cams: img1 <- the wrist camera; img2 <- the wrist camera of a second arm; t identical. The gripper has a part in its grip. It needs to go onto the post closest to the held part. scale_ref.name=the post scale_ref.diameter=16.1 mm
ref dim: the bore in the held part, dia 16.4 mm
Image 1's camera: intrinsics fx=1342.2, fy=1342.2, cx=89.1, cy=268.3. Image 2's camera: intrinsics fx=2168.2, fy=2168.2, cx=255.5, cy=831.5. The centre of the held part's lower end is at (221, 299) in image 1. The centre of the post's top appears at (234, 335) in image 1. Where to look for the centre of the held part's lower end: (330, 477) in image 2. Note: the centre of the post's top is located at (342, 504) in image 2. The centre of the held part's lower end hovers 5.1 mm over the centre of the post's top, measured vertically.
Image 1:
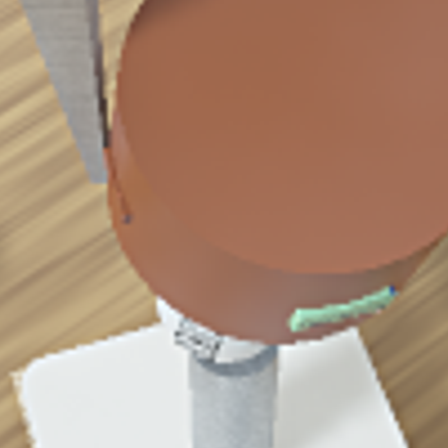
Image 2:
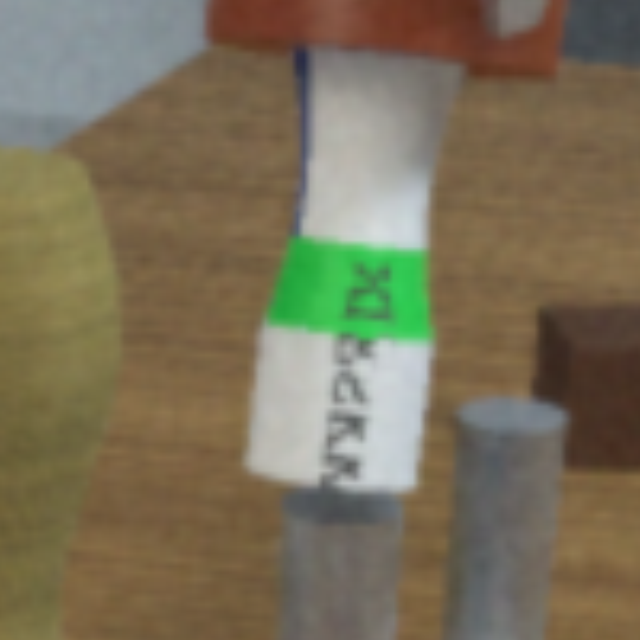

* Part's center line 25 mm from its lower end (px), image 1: (242, 251)
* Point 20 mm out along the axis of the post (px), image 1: (235, 276)
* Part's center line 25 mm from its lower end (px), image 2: (353, 279)
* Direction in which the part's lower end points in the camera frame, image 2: [-0.11, 0.95, 0.28]
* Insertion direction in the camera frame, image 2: [-0.03, 0.87, 0.49]
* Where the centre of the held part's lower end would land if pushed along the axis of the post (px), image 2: (328, 515)
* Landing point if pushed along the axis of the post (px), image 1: (221, 314)
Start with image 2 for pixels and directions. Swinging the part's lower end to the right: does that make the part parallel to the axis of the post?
Yes
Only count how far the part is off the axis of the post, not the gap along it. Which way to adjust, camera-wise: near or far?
Far.
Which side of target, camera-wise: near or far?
Near.
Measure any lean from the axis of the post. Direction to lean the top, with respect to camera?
Toward the camera.
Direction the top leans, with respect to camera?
Away from the camera.
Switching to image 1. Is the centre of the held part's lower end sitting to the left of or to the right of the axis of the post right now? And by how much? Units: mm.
2 mm left
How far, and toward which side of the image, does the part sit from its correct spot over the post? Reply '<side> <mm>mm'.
left 2mm
